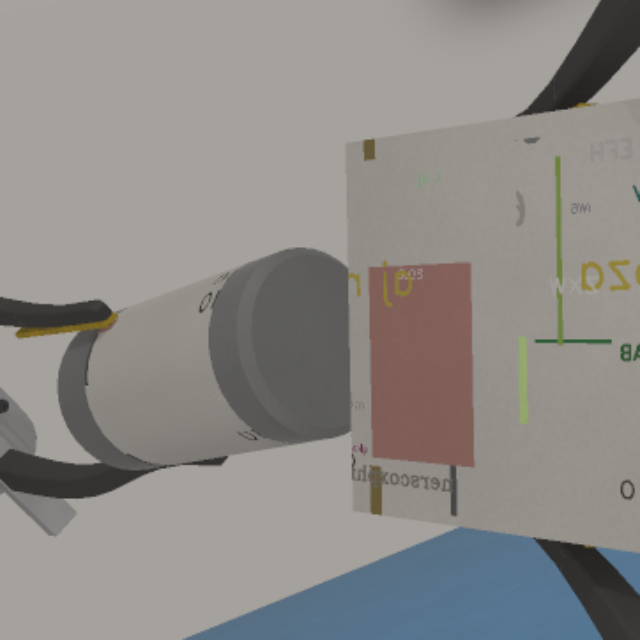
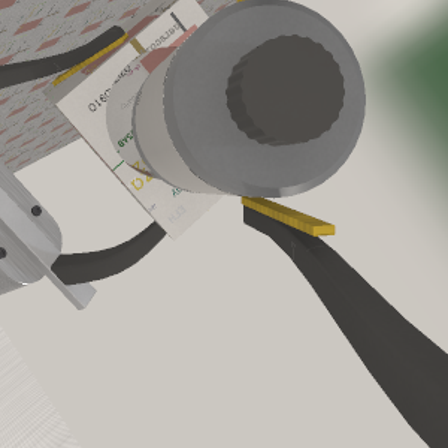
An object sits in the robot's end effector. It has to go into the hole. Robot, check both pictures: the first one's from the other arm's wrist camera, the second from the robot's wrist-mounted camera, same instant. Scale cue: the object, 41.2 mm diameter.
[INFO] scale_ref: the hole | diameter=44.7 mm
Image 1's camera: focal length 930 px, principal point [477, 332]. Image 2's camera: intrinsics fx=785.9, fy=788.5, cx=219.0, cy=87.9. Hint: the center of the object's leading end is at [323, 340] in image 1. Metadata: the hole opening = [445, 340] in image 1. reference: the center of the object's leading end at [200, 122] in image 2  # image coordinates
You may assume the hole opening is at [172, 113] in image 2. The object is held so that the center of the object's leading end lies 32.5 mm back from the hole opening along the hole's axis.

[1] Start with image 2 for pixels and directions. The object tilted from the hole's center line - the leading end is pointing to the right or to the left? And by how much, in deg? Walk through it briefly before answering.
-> Leading end at [200, 122]
50 mm back along its center line: [243, 106]
If it were straight, that would be at [258, 146]
The difference has a component of 13.6 px to the left
At about 4.05 px/mm, that's 13.6 / 4.05 = 3.4 mm
Its tail end leans asin(3.4 / 50) = 4° that way, so its leading end points to the right
Answer: Right, 4 deg
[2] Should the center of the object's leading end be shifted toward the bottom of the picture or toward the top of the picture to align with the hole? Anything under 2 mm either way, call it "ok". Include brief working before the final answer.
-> Leading end at [200, 122], hole at [172, 113]
Gap along the axis ≈ 32.5 mm
Pushed straight in, it lands at [174, 111]
Its miss has a component of 2.0 px toward the top of the picture
Scale that way ≈ 2.99 px/mm
Offset = 2.0 / 2.99 = 0.7 mm
Answer: ok
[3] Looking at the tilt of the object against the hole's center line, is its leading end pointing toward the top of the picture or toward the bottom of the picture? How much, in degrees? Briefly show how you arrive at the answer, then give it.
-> Leading end at [200, 122]
50 mm back along its center line: [243, 106]
If it were straight, that would be at [258, 146]
The difference has a component of 39.4 px toward the top of the picture
At about 4.27 px/mm, that's 39.4 / 4.27 = 9.2 mm
Its tail end leans asin(9.2 / 50) = 11° that way, so its leading end points toward the bottom of the picture
Answer: Down, 11 deg
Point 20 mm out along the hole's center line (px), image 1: [366, 339]
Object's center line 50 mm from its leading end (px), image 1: [186, 376]
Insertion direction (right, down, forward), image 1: [0.83, 0.00, -0.56]
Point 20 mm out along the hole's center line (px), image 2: [187, 120]
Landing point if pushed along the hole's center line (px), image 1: [448, 341]
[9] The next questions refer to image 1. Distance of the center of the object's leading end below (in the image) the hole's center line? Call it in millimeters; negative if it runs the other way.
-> 0.1
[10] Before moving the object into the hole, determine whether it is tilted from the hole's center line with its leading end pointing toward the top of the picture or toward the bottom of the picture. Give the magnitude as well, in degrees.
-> Up, 11 deg
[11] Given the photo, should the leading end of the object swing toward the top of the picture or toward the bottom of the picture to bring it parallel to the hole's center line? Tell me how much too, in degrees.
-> Down, 11 deg
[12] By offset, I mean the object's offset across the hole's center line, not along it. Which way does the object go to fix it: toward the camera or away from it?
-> Toward the camera, 0.8 mm.
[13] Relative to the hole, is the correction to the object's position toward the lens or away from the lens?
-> Toward the lens
